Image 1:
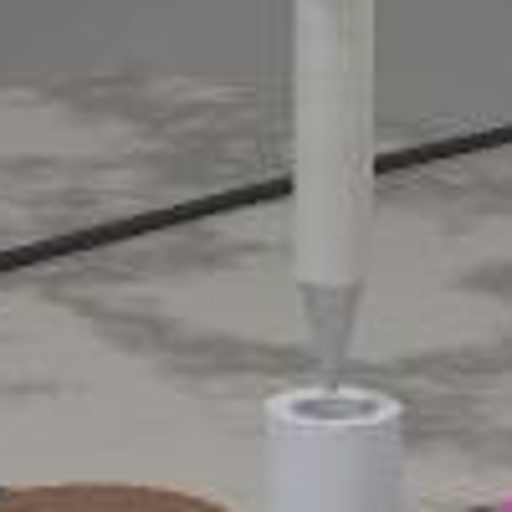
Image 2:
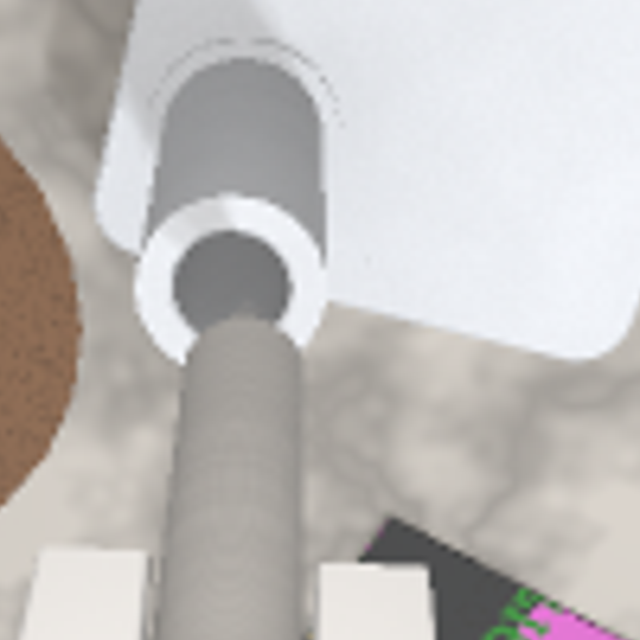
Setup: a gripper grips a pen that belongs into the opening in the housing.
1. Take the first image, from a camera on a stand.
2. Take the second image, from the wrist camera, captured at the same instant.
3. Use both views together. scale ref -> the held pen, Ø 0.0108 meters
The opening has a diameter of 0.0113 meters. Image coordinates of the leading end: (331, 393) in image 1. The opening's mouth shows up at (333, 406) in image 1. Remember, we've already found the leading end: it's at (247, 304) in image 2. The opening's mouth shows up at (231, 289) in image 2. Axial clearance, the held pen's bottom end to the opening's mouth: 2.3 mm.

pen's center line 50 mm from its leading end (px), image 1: (334, 23)
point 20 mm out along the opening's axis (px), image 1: (335, 259)
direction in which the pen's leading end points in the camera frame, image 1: [-0.01, 1.00, 0.02]
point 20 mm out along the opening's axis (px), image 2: (224, 376)
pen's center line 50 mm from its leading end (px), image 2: (233, 563)
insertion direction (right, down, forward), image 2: [0.05, -0.55, 0.83]
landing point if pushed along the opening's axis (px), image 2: (248, 295)
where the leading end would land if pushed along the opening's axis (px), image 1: (330, 410)
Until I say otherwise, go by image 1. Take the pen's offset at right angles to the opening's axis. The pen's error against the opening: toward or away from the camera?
Toward
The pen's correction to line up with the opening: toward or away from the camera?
Away
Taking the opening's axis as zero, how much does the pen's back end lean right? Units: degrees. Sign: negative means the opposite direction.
0
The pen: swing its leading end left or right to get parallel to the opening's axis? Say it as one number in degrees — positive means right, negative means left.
0
